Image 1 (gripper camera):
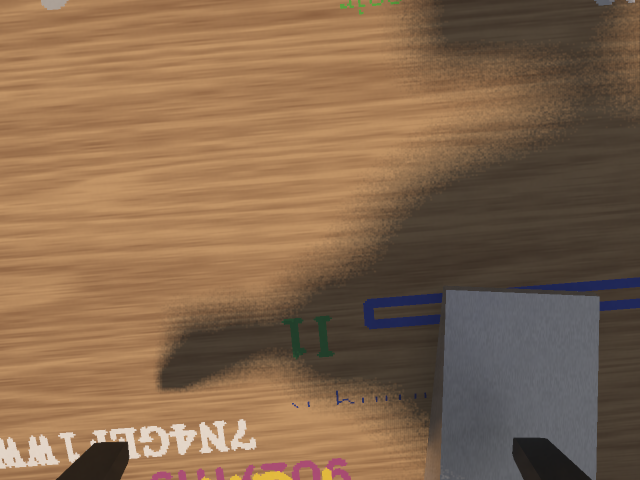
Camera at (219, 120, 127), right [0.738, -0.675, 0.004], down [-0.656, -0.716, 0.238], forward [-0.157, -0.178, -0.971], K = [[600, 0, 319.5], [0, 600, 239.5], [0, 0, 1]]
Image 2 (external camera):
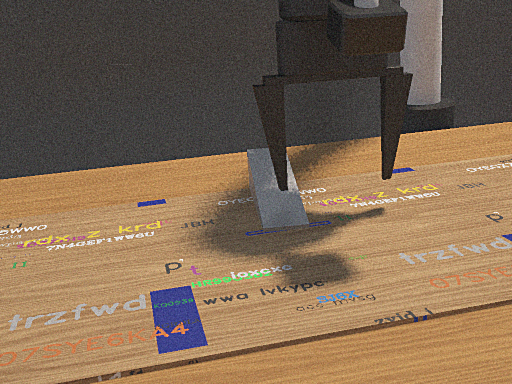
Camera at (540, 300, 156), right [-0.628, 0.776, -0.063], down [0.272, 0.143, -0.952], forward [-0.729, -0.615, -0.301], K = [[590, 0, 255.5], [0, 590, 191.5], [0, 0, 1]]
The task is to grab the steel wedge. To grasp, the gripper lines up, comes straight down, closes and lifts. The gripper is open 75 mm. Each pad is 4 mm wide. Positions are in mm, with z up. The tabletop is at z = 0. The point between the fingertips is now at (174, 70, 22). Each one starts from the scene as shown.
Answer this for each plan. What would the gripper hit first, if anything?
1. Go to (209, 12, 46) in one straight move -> Nothing
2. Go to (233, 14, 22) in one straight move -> Nothing
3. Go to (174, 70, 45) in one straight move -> Nothing
